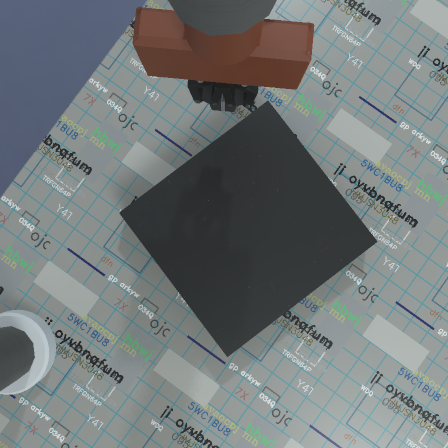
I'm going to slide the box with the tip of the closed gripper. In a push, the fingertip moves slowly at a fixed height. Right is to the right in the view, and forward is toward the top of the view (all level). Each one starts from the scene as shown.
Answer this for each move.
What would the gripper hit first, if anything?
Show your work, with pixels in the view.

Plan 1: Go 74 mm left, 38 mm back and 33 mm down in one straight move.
Path of the gripper's tip: (223, 101) to (151, 149)
Height above the table: 89 mm to 56 mm
Nothing is in the way.
Answer: Nothing

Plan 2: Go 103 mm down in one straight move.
Path of the gripper's tip: (223, 101) to (224, 132)
Height above the table: 89 mm to -14 mm
After 55 mm, a finger hits the box at (230, 128).
Answer: The box

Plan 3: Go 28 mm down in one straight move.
Path of the gripper's tip: (223, 101) to (223, 111)
Height above the table: 89 mm to 61 mm
Nothing is in the way.
Answer: Nothing

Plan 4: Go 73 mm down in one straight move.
Path of the gripper's tip: (223, 101) to (224, 124)
Height above the table: 89 mm to 16 mm
After 55 mm, a finger hits the box at (230, 128).
Answer: The box

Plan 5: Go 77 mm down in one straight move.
Path of the gripper's tip: (223, 101) to (224, 125)
Height above the table: 89 mm to 12 mm
After 55 mm, a finger hits the box at (230, 128).
Answer: The box
